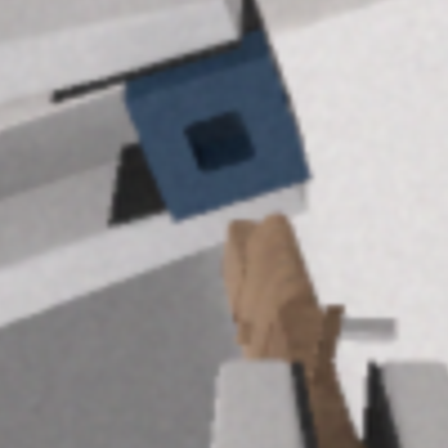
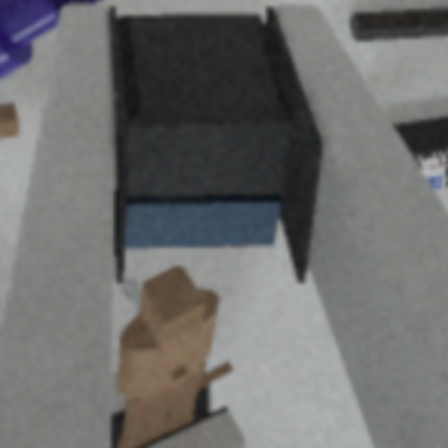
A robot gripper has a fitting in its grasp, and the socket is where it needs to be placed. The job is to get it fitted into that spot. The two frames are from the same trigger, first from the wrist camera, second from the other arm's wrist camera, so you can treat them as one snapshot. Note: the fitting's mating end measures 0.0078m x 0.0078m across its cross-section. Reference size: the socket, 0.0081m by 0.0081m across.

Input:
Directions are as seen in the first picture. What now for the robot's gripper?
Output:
Swing the fitting's rear end 4° left, pivoting on its leading end. Roll it 26° counterclockwise, as seen from its rear end. Move the fitting 2 mm left. Then slide it straight in.
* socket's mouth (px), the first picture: [219, 141]
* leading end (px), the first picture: [255, 247]
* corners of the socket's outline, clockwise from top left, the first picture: [182, 126], [239, 108], [257, 157], [201, 175]
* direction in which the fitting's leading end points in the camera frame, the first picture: [-0.08, -0.41, 0.91]
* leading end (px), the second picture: [173, 292]
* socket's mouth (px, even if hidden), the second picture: [187, 185]
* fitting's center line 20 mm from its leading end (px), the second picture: [165, 361]
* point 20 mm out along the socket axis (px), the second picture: [178, 277]
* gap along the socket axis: 27 mm
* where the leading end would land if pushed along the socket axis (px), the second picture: [184, 172]
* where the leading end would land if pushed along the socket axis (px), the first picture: [236, 137]
